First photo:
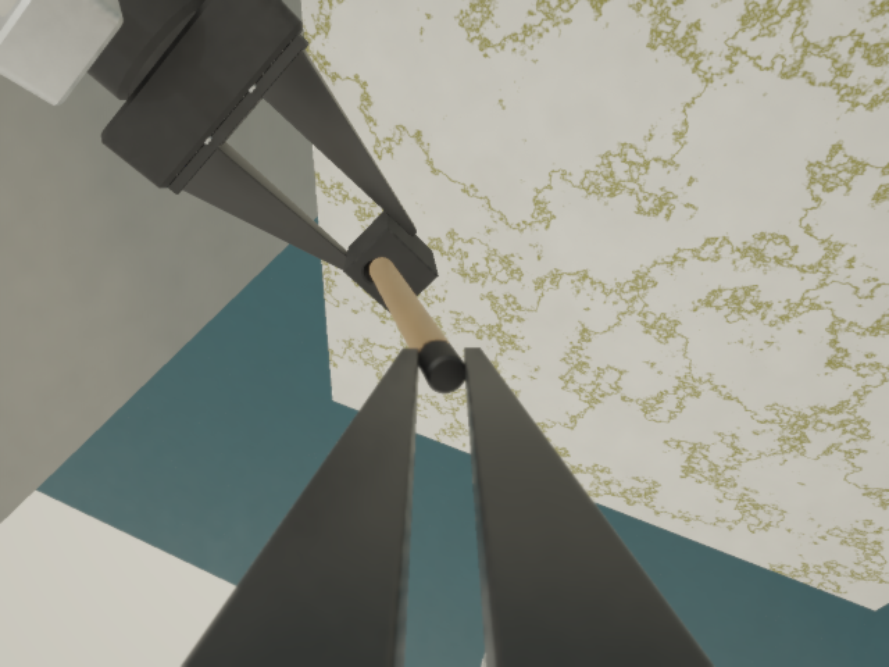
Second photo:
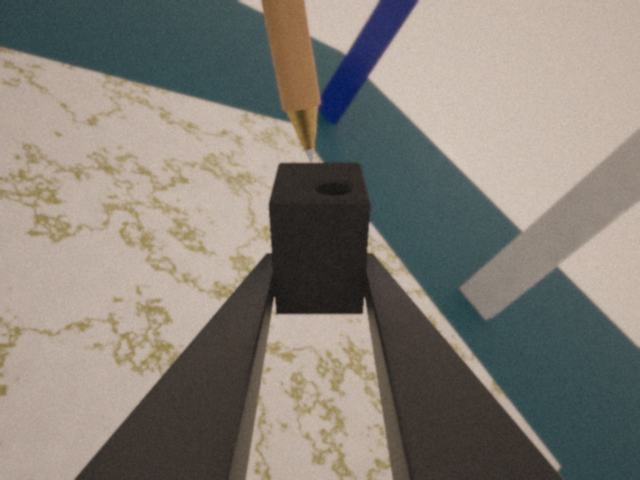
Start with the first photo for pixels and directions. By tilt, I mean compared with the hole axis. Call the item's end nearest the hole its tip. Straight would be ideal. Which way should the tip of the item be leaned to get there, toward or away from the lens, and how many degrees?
Toward the lens, 5.0°
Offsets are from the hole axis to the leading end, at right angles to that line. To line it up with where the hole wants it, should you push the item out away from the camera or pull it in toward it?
Push out
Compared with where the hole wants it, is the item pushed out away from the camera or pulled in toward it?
Pulled in
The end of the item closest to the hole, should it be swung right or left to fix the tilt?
It should be swung right.
